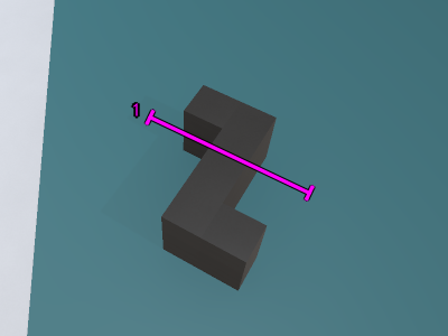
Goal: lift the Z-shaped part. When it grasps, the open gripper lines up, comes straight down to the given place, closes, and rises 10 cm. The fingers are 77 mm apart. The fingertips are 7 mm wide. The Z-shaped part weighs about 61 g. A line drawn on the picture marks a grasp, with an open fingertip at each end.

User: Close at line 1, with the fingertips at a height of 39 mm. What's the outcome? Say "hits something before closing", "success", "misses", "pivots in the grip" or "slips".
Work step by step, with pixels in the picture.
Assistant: Open fingertips: (150, 117) and (309, 193)
Way in: clear.
Between the pads: nothing. They close 6 mm short of it.
Answer: misses
